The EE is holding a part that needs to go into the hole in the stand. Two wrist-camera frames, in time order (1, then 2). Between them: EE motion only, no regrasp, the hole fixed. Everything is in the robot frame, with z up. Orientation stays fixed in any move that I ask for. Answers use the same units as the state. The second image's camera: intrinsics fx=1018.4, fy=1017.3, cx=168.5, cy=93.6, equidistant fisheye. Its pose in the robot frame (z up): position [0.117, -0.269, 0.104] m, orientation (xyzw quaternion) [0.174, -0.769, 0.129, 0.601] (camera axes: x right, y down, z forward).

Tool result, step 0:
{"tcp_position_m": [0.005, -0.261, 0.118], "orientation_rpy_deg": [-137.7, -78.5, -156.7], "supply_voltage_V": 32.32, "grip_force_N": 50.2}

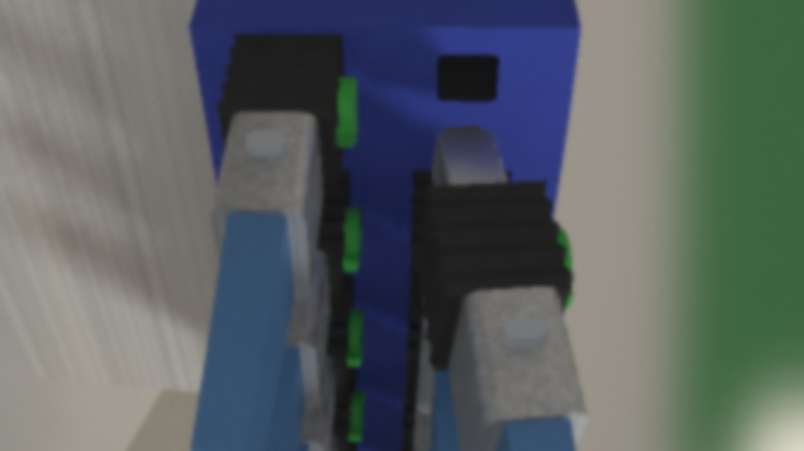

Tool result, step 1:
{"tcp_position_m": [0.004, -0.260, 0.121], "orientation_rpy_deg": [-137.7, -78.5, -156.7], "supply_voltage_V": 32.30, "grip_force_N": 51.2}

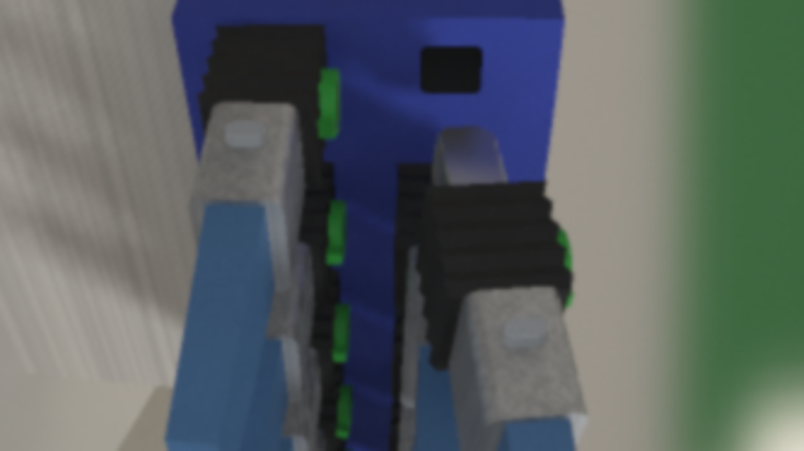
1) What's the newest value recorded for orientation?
[-137.7, -78.5, -156.7]
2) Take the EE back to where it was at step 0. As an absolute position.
[0.005, -0.261, 0.118]
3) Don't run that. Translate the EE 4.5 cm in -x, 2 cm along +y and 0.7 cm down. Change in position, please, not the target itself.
[-0.045, 0.020, -0.007]
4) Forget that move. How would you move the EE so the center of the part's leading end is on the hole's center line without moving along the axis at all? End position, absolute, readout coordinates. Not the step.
[0.010, -0.263, 0.120]
